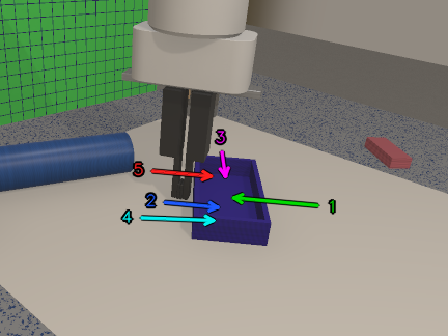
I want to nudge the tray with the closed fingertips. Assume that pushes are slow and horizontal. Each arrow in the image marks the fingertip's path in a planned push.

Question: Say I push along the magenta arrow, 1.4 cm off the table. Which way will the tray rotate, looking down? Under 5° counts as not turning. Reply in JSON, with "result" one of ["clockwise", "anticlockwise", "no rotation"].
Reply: {"result": "no rotation"}
